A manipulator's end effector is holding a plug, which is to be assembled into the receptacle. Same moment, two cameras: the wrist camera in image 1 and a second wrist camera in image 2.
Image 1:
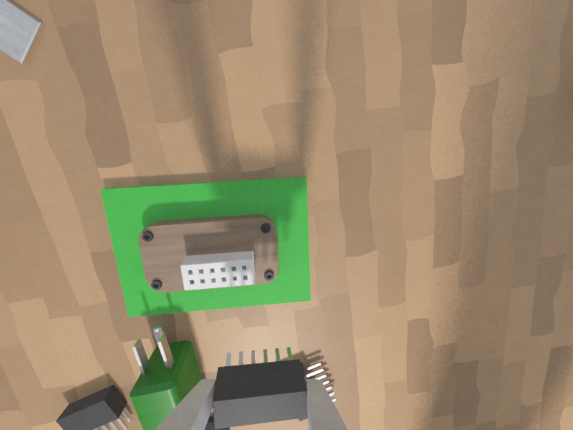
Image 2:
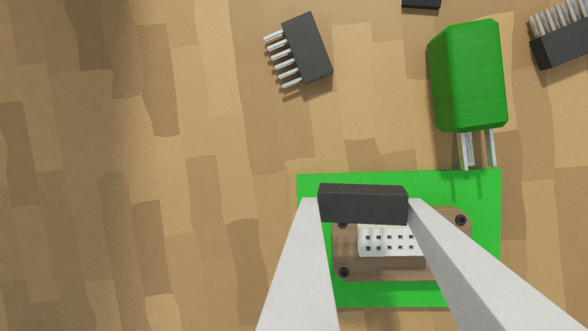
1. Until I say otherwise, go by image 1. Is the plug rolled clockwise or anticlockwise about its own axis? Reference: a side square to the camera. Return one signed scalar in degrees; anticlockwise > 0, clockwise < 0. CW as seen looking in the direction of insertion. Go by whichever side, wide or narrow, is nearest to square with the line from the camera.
-0.7

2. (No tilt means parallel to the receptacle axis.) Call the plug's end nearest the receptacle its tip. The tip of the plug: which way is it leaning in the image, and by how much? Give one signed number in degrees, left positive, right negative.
2.2°

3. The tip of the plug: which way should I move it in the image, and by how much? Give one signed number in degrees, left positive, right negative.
-2.2°

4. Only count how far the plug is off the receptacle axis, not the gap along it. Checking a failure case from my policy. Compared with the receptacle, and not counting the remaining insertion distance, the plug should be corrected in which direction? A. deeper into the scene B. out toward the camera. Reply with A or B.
B

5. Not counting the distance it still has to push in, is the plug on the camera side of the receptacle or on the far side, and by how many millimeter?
On the far side, 23.8 mm.

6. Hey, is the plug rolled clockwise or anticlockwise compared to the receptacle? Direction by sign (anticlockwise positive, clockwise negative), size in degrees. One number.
-3.0

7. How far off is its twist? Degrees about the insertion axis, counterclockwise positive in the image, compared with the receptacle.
-3.0

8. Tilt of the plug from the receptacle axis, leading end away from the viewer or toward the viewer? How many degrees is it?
4.1° away

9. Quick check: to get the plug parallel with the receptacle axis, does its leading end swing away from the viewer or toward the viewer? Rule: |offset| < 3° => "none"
Toward
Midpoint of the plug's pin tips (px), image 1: (259, 356)
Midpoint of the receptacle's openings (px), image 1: (218, 275)
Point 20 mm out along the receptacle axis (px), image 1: (209, 296)
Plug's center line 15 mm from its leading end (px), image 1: (260, 383)
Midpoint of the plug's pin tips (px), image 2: (359, 191)
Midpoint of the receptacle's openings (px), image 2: (395, 242)
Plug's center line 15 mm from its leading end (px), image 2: (360, 200)
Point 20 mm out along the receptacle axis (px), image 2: (403, 256)
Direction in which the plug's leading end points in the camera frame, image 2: [0.13, -0.16, 0.98]
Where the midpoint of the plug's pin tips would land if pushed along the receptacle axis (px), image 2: (355, 183)
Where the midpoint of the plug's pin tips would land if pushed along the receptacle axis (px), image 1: (260, 324)
